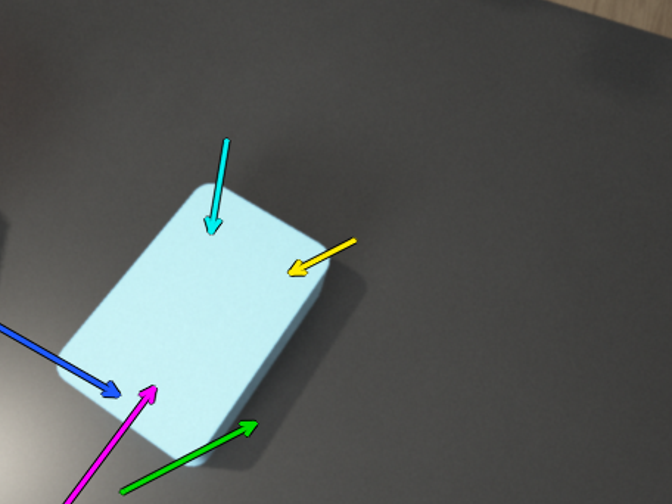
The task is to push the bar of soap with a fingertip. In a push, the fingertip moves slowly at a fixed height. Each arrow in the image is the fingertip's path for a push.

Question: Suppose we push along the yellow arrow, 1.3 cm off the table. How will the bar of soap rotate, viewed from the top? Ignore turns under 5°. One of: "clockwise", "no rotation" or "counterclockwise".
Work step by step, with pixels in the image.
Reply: The push goes from (354, 240) to (291, 272).
In the image, it goes mostly left.
The center of mass is at (202, 320).
The push's line passes through the center of mass.
Pushing left, through the center of mass, slides it with almost no turn.
Answer: no rotation
